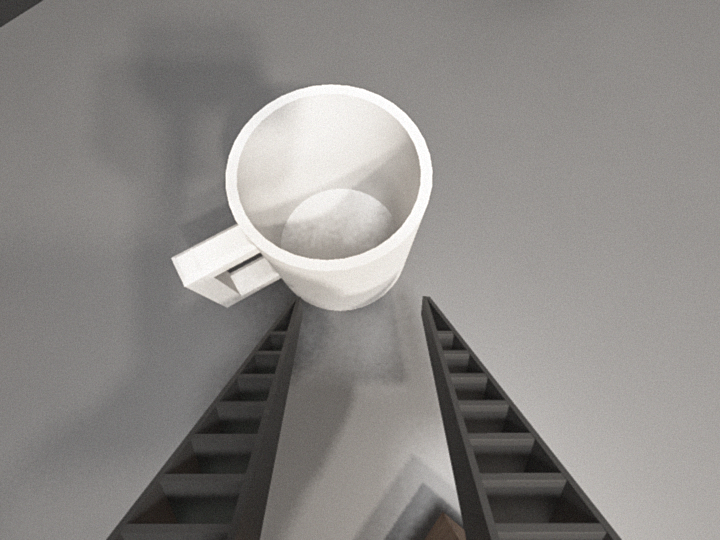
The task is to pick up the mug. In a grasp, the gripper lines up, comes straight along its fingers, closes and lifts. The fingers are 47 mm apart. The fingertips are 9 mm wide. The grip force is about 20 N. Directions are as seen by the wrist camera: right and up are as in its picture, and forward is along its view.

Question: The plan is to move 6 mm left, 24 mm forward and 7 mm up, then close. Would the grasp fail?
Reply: Yes

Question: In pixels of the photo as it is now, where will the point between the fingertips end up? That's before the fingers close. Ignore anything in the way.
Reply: (349, 284)

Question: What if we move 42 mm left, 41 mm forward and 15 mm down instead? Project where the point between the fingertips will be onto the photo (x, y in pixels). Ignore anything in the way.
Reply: (276, 328)

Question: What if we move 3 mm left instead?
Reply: (353, 304)
